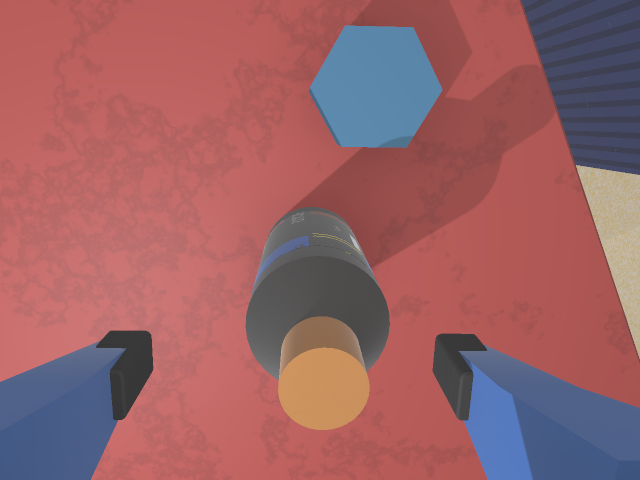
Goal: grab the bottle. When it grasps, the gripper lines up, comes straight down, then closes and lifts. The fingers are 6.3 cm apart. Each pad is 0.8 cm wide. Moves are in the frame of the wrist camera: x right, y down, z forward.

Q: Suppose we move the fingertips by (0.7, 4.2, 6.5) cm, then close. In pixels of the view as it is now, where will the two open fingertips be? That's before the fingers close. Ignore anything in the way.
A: (233, 428) and (409, 428)

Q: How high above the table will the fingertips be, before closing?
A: 14.2 cm

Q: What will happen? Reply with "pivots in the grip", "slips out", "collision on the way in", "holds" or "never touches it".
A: never touches it
